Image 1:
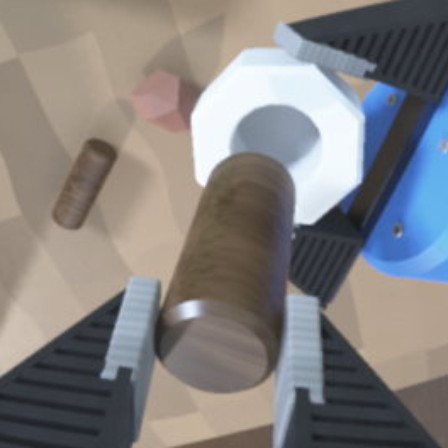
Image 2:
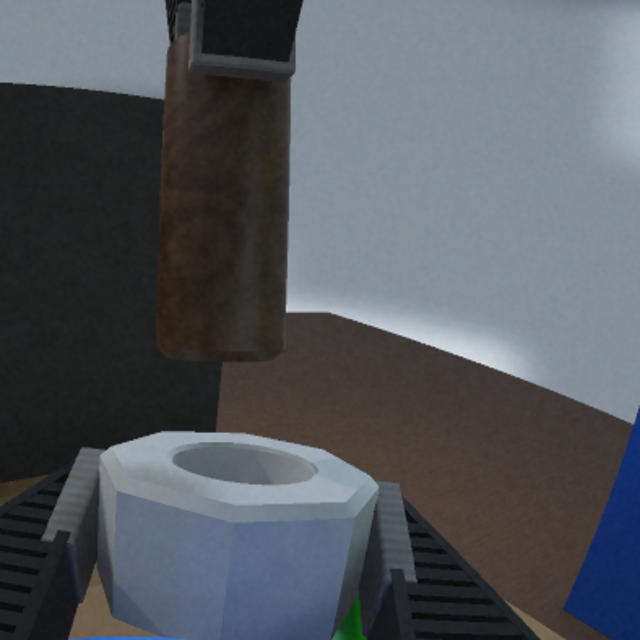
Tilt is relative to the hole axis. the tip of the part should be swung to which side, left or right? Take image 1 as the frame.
left
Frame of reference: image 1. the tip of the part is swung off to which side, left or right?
right
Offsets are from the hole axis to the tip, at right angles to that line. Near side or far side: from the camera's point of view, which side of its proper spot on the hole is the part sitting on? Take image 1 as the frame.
Far side
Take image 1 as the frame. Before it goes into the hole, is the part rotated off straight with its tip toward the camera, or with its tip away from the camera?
It's rotated with its tip toward the camera.
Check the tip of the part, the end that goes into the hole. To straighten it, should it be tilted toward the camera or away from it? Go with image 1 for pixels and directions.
Away from it
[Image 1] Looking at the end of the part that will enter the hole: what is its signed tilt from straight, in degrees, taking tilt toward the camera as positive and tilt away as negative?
4°
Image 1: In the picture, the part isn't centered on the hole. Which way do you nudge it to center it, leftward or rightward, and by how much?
Rightward, 5.7 mm
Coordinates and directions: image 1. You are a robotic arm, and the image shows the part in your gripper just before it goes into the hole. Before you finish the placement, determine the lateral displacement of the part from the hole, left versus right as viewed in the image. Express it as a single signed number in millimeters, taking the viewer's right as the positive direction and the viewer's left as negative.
-5.7 mm
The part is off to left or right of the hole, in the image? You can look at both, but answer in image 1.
Left
